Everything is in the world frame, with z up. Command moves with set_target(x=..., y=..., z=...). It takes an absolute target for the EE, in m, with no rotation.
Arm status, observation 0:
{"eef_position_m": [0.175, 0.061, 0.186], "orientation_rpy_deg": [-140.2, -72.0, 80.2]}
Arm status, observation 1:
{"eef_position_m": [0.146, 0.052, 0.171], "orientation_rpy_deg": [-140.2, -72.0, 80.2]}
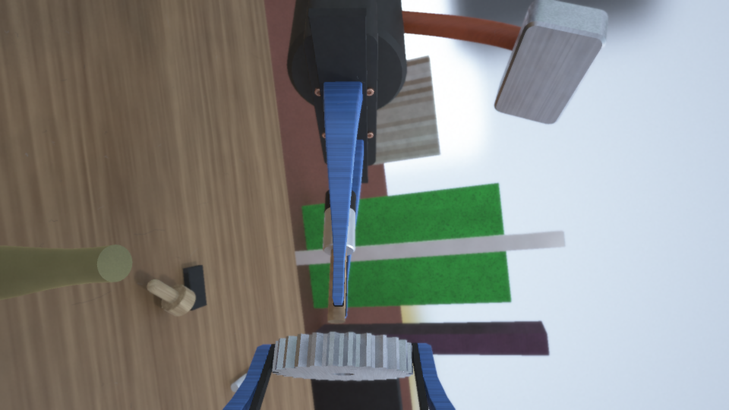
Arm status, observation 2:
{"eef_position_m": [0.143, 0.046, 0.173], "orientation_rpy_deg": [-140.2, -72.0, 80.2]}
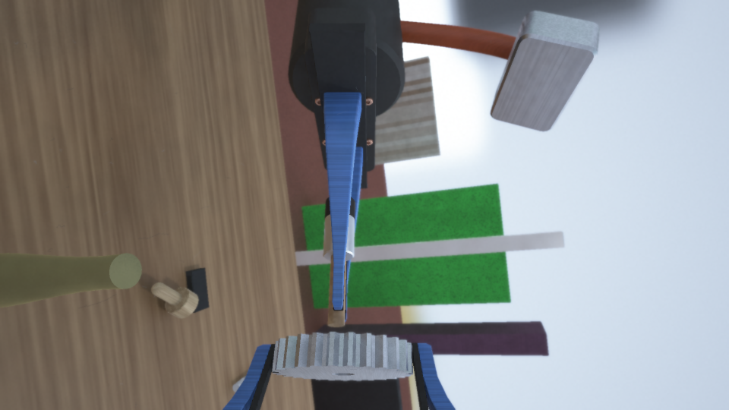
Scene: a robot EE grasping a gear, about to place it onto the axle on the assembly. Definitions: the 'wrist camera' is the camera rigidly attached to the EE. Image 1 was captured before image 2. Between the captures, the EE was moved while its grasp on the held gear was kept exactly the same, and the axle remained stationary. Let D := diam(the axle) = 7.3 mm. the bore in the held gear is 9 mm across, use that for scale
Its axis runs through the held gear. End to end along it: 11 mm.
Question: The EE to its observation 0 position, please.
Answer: set_target(x=0.175, y=0.061, z=0.186)
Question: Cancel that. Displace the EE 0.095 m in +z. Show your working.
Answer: Now at [0.143, 0.046, 0.173]
Move by [0.000, 0.000, 0.095]
x: 0.143 + 0.000 = 0.143
y: 0.046 + 0.000 = 0.046
z: 0.173 + 0.095 = 0.268
Final answer: set_target(x=0.143, y=0.046, z=0.268)
